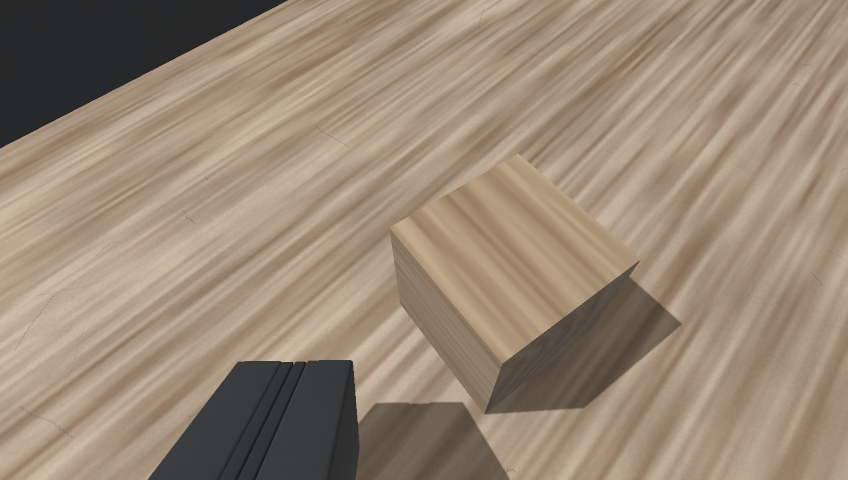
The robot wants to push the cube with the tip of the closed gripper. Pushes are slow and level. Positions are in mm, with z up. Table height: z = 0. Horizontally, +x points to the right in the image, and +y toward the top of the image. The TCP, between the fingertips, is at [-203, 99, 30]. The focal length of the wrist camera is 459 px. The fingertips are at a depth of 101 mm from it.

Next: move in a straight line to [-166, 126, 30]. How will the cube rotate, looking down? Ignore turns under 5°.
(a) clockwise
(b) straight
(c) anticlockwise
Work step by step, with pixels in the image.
The push goes from [300, 407] to [462, 296].
In the image, it goes mostly right.
The center of mass is at [501, 285]. Projected to the push's height, it's at [505, 268].
The push's line passes through the center of mass.
Pushing right, through the center of mass, slides it with almost no turn.
Answer: b
